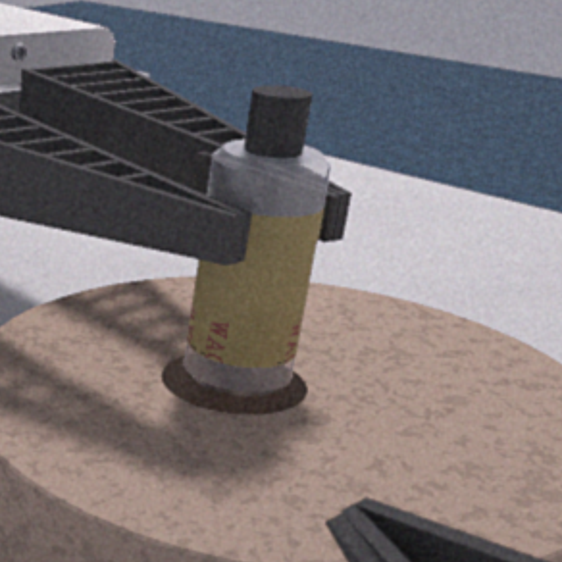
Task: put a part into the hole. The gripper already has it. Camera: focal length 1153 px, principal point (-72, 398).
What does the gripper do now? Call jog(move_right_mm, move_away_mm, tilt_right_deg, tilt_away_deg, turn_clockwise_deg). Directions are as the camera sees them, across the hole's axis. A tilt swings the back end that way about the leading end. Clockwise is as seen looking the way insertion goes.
jog(-0.4, 1.8, -2, -1, 0)
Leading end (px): (236, 376)
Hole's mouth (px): (233, 381)
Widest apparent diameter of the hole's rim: 147 px
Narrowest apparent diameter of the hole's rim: 61 px
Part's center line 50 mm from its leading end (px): (272, 155)
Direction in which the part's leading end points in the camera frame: [-0.03, 0.90, 0.44]
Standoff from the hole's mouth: 2.1 mm
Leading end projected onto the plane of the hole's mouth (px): (235, 385)
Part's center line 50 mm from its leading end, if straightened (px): (265, 156)
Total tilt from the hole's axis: 2°
